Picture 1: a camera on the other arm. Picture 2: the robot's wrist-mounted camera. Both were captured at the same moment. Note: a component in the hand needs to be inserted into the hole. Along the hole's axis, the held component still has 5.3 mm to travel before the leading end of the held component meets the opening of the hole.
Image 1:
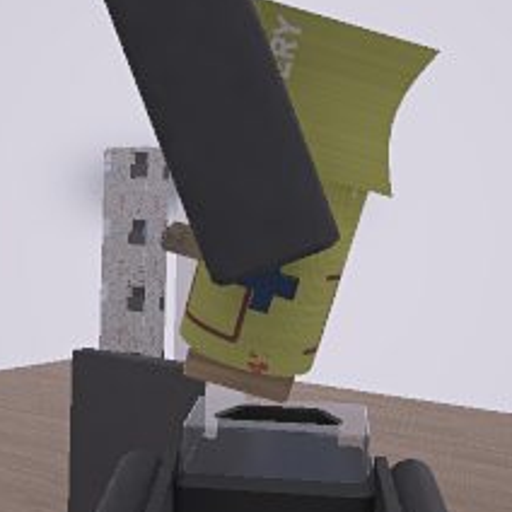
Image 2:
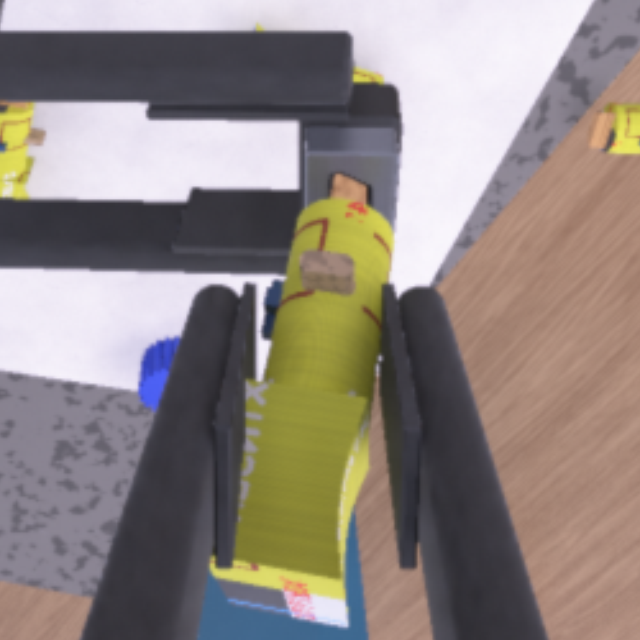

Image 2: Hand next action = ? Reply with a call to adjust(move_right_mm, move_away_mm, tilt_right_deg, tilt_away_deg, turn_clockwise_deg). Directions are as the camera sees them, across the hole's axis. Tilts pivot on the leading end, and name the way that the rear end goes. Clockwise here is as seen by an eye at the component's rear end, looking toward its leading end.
adjust(-0.4, 8.0, 10, -14, 2)
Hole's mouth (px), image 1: (279, 413)
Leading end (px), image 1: (235, 382)
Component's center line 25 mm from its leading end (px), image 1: (273, 255)
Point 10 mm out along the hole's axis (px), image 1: (281, 359)
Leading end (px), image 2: (351, 203)
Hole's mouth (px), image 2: (349, 215)
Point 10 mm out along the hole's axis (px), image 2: (351, 251)
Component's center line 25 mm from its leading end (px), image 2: (329, 324)
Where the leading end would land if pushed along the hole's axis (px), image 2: (351, 184)
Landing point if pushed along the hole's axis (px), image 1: (234, 411)
